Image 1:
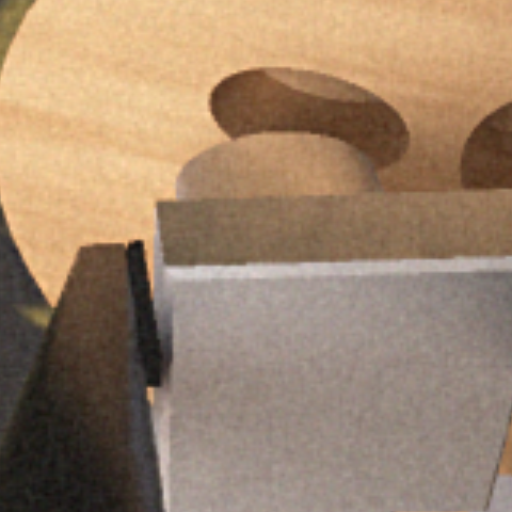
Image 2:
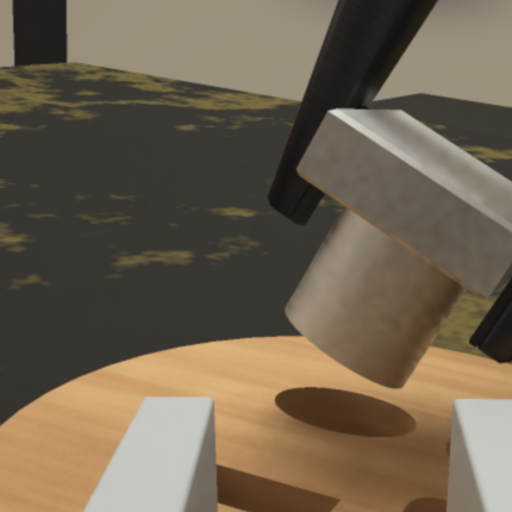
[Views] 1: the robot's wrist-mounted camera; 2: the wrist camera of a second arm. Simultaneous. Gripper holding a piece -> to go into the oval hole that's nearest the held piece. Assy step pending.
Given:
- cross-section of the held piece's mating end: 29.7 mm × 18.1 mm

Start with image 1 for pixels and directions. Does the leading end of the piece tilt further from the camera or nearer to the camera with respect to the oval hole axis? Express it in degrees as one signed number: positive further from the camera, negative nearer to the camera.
12
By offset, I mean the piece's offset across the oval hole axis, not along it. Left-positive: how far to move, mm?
-1 mm
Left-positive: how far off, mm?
1 mm
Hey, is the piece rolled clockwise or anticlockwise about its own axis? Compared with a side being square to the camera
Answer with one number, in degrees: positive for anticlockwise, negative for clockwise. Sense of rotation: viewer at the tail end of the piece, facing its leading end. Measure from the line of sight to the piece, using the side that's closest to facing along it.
-17
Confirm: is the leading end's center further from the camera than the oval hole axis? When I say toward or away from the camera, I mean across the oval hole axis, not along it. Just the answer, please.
Yes
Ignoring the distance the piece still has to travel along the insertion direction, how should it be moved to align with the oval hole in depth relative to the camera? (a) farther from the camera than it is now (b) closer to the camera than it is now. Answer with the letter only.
b
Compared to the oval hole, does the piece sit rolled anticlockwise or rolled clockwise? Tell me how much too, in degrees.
0°
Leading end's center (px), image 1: (274, 182)
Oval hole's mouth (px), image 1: (306, 121)
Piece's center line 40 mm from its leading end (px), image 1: (333, 379)
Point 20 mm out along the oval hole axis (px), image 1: (274, 204)
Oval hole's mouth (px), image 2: (344, 411)
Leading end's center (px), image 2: (344, 346)
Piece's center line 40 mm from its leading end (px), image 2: (444, 182)
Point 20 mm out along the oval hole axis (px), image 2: (352, 323)
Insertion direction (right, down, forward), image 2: [-0.09, 0.93, 0.35]
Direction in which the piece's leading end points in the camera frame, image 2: [-0.49, 0.80, 0.34]
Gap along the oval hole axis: 15 mm
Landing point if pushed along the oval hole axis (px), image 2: (338, 410)
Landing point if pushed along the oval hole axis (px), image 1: (298, 122)
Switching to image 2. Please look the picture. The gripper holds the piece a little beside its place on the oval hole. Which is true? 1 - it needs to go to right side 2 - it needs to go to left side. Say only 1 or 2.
1
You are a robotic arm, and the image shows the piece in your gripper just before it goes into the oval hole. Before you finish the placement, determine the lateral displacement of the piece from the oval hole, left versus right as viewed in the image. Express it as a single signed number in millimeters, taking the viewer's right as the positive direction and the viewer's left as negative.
-1 mm
